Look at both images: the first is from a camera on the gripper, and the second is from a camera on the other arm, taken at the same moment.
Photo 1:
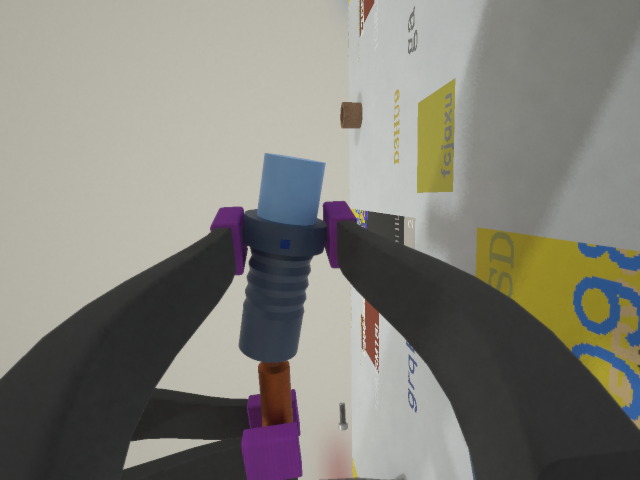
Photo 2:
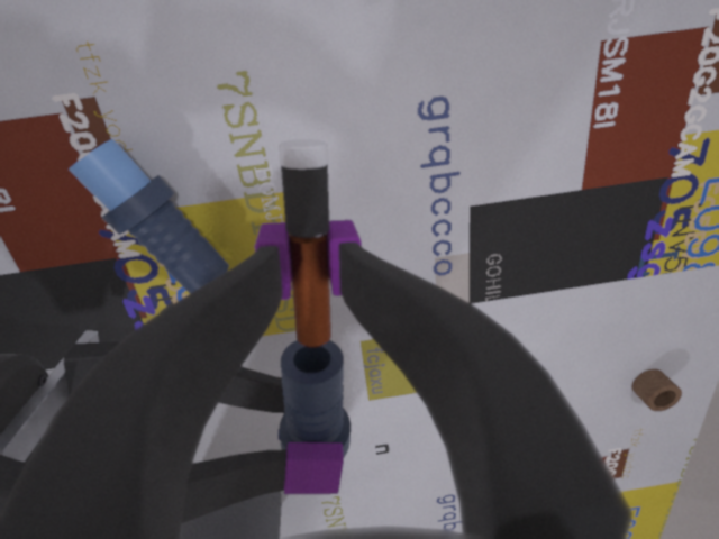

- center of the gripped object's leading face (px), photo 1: (268, 346)
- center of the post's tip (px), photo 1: (273, 361)
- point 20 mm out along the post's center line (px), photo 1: (270, 316)
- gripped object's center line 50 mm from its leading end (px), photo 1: (285, 229)
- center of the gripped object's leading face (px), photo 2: (312, 358)
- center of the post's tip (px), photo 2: (314, 340)
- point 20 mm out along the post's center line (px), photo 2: (316, 381)
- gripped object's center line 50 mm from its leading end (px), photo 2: (315, 433)
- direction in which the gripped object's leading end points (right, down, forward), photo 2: [0.04, -0.80, -0.60]
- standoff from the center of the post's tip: 7.3 mm
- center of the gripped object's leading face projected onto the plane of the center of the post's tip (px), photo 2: (311, 343)
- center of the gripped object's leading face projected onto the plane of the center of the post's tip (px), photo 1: (269, 362)
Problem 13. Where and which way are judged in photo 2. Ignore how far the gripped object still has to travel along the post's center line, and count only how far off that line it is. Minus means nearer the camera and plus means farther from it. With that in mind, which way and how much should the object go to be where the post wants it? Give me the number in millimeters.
+1.6 mm
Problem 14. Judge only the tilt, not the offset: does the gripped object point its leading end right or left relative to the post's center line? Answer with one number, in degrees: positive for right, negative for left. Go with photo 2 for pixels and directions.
1
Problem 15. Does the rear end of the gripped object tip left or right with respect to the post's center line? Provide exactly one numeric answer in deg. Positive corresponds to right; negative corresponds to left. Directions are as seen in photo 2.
-1
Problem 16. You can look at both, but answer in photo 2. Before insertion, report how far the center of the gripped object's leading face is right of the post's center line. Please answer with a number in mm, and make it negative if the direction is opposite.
-1.1
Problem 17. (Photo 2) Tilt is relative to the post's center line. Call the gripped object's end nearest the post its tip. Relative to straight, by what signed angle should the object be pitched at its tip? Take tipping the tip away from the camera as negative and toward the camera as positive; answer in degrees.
-11°
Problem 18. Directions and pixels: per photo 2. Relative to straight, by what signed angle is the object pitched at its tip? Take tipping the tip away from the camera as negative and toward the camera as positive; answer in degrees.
+11°
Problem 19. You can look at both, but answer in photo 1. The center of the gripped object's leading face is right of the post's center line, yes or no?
no
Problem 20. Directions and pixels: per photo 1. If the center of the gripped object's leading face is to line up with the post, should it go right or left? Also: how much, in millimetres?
right, 1.7 mm
